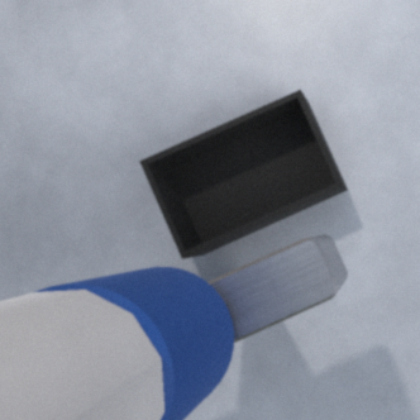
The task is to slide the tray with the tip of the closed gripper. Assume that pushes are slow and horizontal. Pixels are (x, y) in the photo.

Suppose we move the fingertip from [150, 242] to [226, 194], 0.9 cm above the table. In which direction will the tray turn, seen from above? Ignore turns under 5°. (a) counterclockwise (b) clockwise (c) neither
c
